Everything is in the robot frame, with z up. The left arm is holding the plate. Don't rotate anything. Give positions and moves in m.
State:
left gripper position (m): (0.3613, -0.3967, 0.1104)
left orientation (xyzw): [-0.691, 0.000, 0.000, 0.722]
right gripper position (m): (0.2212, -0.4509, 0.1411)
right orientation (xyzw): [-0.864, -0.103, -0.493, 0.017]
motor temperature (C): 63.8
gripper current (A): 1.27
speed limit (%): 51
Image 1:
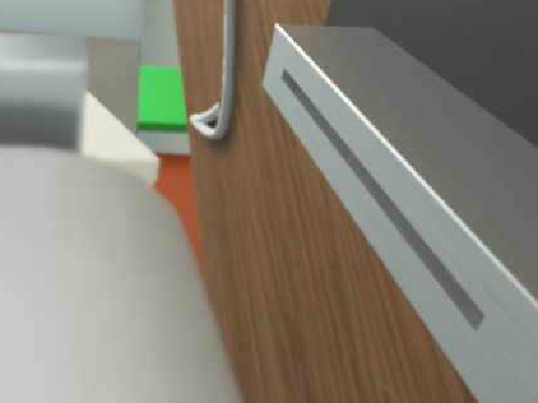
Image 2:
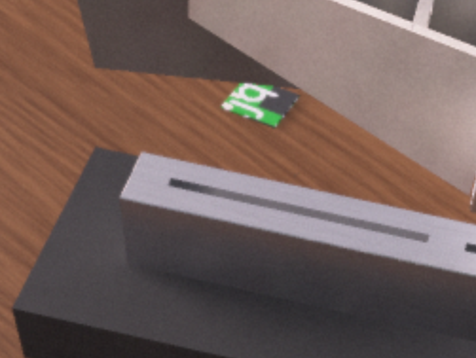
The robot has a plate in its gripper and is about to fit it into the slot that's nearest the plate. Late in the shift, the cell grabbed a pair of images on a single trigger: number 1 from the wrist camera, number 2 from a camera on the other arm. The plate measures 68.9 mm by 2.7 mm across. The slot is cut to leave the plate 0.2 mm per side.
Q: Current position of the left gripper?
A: (0.3613, -0.3967, 0.1104)
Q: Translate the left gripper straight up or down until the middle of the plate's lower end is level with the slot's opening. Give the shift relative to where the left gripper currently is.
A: (0.0000, 0.0000, -0.0378)
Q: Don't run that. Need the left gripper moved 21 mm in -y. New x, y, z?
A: (0.3613, -0.4177, 0.1104)
